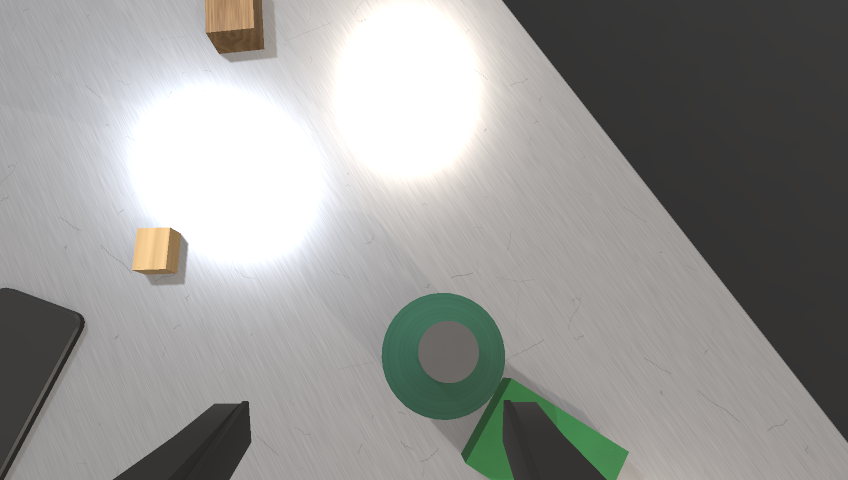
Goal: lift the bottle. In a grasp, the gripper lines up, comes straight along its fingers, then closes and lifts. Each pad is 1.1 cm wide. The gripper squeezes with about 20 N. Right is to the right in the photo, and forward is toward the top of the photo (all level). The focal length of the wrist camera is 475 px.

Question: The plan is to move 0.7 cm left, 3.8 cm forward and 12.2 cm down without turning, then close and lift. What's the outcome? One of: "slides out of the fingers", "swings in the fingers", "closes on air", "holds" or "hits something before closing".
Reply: hits something before closing

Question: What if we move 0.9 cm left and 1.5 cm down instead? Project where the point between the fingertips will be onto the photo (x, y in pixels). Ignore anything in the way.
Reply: (347, 415)

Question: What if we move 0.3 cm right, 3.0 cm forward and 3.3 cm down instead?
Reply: (395, 315)

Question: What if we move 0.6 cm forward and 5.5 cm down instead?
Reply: (389, 386)

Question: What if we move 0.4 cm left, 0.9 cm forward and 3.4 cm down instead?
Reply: (375, 379)

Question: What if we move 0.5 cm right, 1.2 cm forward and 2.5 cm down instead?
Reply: (402, 369)

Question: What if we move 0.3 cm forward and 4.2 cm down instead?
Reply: (387, 398)

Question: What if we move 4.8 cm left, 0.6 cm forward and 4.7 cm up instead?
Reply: (45, 410)
